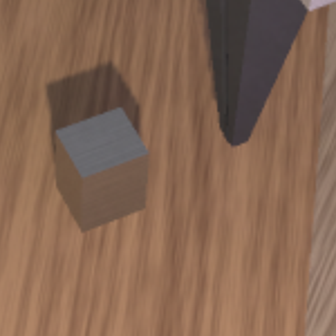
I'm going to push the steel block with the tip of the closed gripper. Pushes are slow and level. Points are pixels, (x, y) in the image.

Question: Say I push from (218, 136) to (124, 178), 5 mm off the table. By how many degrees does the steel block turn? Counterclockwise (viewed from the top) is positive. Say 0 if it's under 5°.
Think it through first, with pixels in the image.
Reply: In the image, it goes mostly left.
The center of mass is at (101, 170). Projected to the push's height, it's at (100, 189).
The push's line passes through the center of mass.
Pushing left, through the center of mass, slides it with almost no turn.
Answer: 0
